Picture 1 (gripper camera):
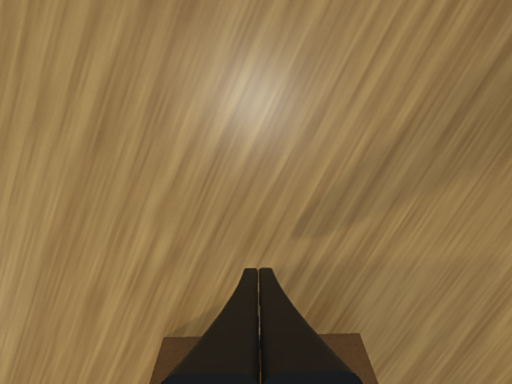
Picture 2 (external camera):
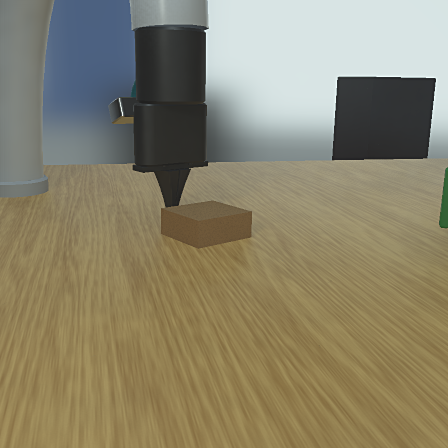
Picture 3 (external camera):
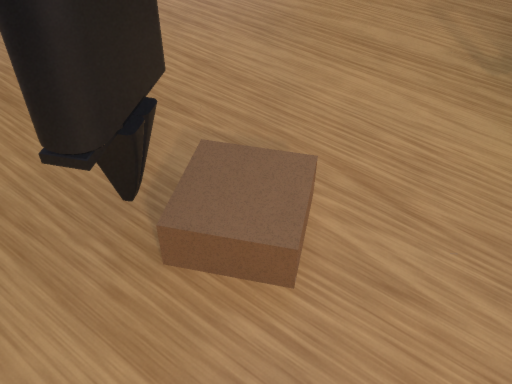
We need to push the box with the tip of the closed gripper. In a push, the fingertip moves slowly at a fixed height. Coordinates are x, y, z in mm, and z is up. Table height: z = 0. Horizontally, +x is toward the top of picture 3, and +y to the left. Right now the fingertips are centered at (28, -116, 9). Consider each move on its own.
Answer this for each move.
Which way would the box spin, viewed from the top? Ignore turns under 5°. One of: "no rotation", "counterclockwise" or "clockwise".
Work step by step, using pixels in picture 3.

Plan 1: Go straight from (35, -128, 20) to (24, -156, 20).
Center of mass: (243, 207)
Path: (152, 173) to (203, 187)
The line of the push goes through the center of mass.
That leaves almost no lever to turn it.
Answer: no rotation

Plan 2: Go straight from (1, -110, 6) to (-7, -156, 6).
Center of mass: (243, 207)
Path: (110, 236) to (200, 249)
Looking along the push, its line passes 25 mm right of the center of mass.
Pushing on the right turns it counterclockwise.
Answer: counterclockwise
